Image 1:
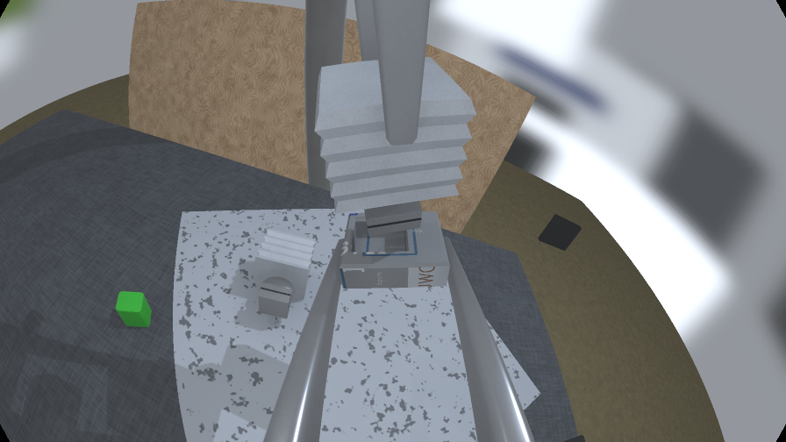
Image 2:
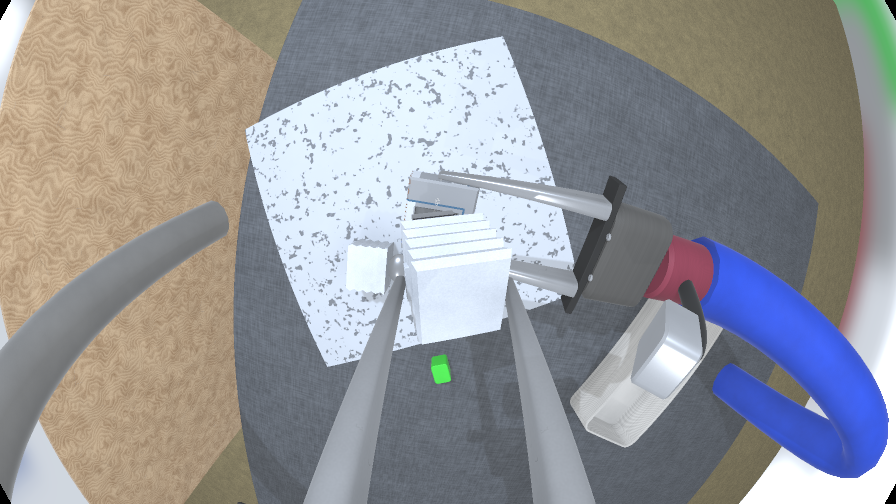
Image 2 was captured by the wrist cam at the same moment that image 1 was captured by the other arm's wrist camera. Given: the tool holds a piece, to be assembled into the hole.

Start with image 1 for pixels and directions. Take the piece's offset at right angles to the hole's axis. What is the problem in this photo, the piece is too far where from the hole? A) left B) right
B

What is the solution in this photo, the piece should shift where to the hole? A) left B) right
A

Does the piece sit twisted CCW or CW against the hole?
It sits twisted 10° CCW.

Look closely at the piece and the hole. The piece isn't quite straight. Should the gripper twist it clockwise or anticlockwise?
clockwise

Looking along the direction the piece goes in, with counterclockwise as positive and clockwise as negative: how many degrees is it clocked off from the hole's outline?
10°

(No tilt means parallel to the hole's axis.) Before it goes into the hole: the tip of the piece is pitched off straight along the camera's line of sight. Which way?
Away from the lens

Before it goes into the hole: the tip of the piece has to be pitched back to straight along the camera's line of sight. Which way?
Toward the lens
